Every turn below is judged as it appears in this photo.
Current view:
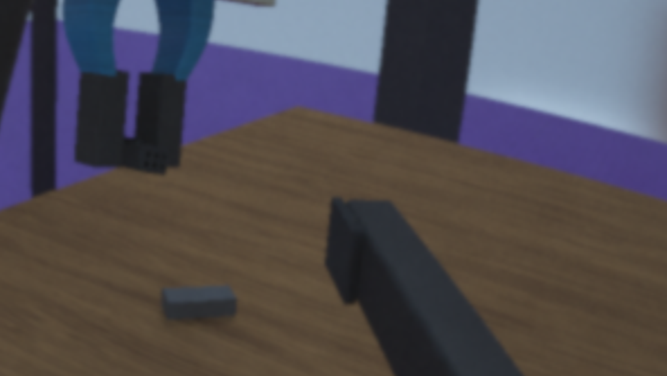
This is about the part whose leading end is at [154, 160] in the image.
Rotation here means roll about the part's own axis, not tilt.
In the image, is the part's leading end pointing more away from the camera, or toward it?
Toward
